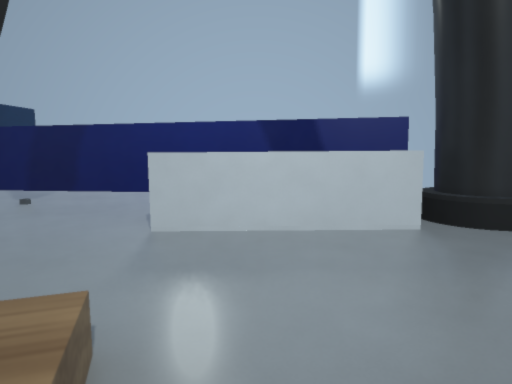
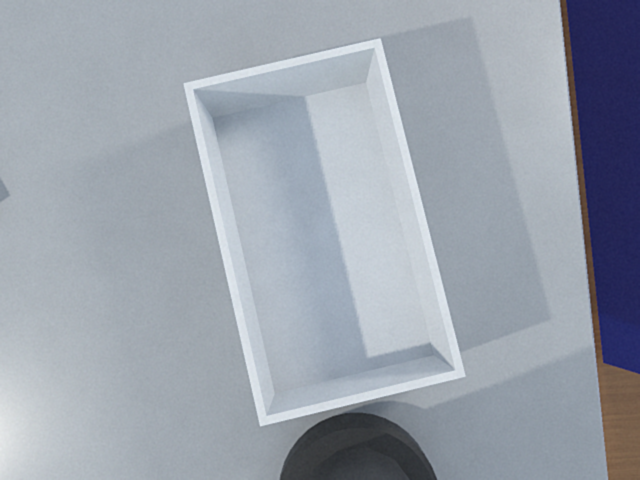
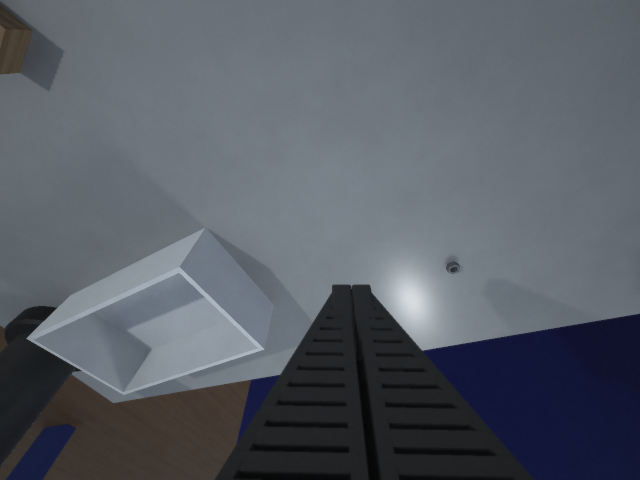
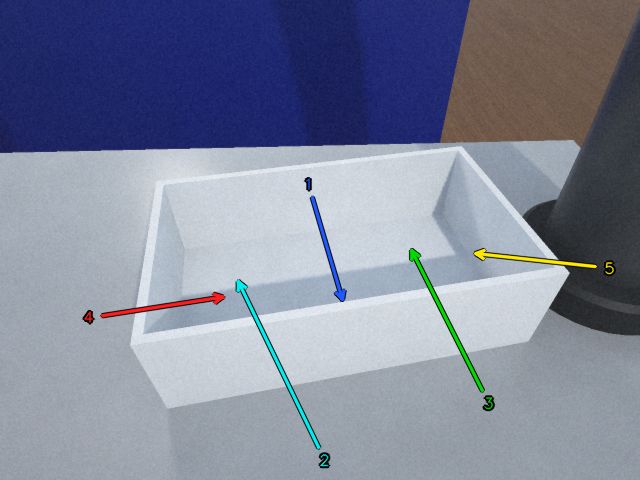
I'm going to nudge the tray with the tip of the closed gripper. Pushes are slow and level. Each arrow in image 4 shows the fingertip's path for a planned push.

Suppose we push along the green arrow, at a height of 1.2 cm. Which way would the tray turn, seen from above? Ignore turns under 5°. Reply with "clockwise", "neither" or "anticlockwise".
anticlockwise

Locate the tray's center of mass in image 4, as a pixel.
(335, 267)
